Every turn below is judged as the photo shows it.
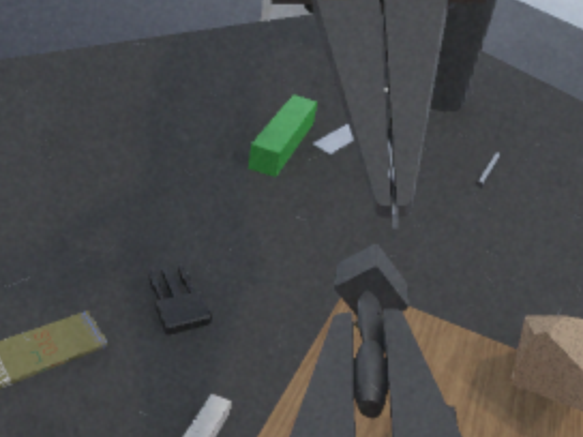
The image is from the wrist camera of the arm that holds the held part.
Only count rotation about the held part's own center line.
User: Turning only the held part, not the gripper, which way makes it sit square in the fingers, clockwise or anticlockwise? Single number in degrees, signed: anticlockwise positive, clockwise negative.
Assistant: -30
